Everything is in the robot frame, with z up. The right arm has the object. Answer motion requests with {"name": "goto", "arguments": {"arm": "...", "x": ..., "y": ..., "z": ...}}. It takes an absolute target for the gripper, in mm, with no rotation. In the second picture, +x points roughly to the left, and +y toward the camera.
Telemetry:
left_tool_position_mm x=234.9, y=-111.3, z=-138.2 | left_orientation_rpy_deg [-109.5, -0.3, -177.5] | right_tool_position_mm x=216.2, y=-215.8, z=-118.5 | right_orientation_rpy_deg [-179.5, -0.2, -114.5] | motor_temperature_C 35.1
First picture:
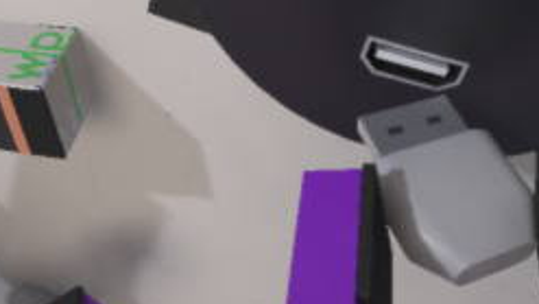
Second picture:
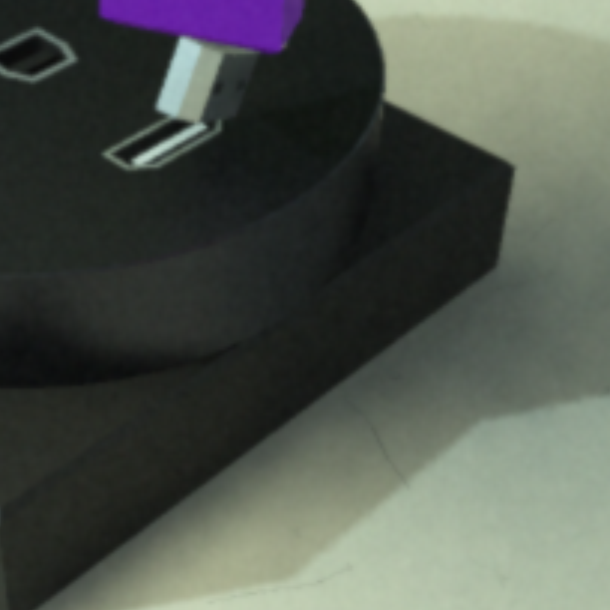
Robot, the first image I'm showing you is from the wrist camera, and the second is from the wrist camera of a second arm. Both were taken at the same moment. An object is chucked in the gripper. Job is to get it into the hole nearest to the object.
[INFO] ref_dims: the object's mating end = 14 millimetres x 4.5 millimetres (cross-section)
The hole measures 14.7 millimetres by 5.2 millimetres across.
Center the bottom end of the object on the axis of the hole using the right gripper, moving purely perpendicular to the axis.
{"name": "goto", "arguments": {"arm": "right", "x": 219.4, "y": -219.7, "z": -118.5}}

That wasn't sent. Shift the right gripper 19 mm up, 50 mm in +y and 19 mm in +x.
{"name": "goto", "arguments": {"arm": "right", "x": 235.2, "y": -165.8, "z": -99.5}}
